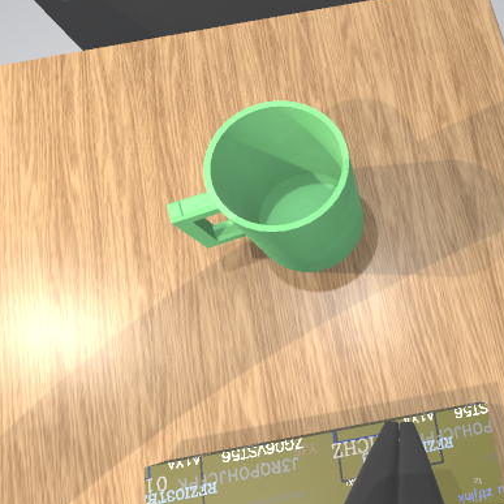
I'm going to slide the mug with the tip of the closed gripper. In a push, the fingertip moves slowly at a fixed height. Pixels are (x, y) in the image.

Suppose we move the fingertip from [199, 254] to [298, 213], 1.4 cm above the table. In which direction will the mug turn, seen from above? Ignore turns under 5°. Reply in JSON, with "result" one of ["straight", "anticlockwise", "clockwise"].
{"result": "straight"}
